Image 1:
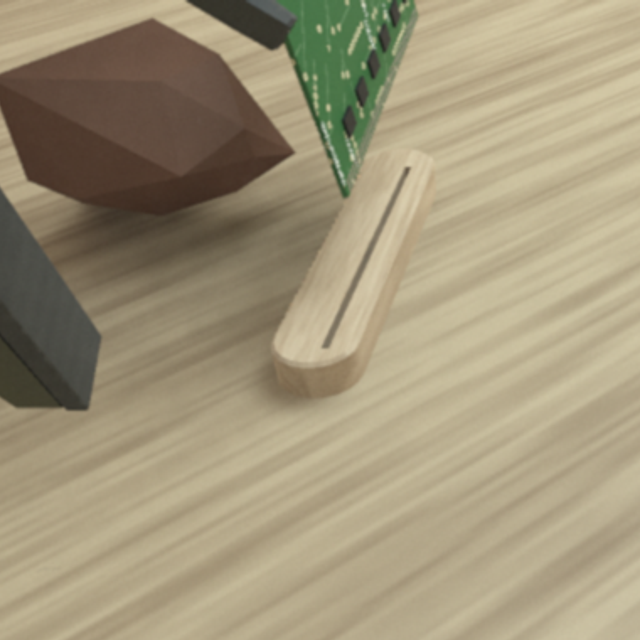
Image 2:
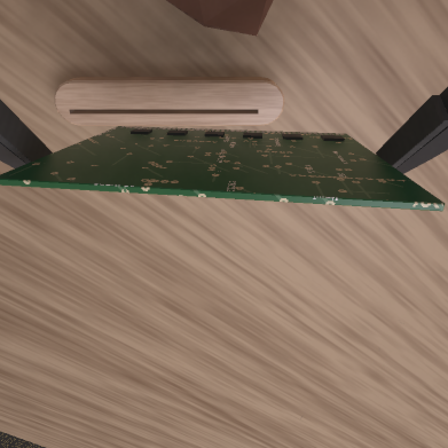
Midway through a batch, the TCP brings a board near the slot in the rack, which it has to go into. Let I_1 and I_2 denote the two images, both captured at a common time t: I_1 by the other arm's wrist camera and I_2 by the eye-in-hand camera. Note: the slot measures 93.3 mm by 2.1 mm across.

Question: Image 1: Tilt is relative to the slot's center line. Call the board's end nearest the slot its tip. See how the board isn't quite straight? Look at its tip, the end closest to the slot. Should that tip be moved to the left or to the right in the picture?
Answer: Left

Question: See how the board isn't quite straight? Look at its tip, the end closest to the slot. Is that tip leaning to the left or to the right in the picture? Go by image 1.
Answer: Right

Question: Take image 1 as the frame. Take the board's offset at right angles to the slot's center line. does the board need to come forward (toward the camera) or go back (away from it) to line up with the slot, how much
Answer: forward, 29 mm

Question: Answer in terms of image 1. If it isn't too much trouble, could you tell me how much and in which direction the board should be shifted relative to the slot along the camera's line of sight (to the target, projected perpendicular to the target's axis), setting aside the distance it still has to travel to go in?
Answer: 29 mm toward the camera

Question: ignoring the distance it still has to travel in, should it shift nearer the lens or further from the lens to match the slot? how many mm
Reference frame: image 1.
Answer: nearer the lens, 29 mm

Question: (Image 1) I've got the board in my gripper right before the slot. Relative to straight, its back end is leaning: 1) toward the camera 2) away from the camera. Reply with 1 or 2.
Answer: 1

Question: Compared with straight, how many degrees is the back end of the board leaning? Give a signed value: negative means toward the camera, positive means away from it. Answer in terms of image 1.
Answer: -5°

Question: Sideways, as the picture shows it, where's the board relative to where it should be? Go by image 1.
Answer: Too far right

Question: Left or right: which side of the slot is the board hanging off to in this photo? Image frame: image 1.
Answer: right
